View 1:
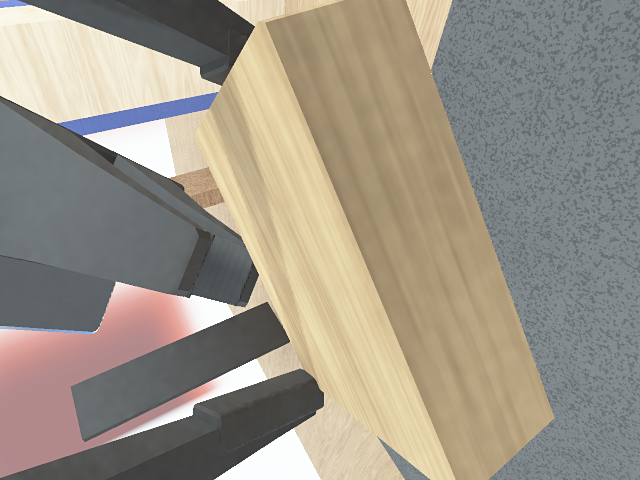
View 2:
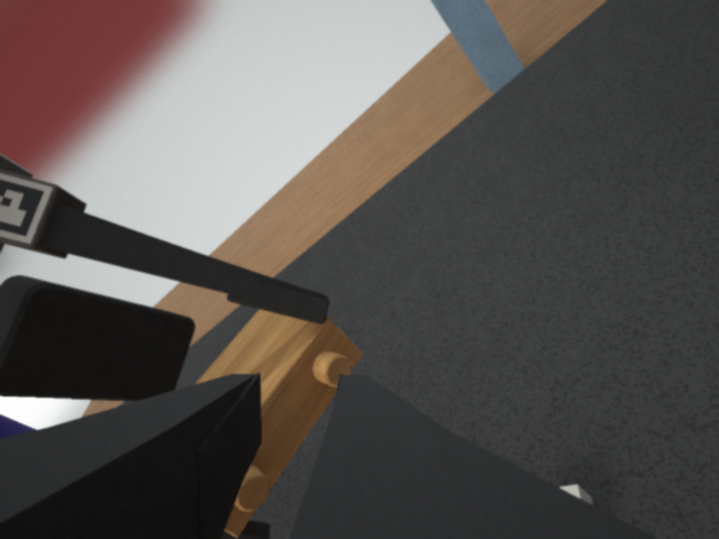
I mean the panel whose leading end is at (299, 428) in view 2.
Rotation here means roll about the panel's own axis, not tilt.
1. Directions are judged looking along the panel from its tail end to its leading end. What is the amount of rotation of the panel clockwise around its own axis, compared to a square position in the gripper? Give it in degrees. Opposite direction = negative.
-27
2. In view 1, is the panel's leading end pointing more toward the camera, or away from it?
Away
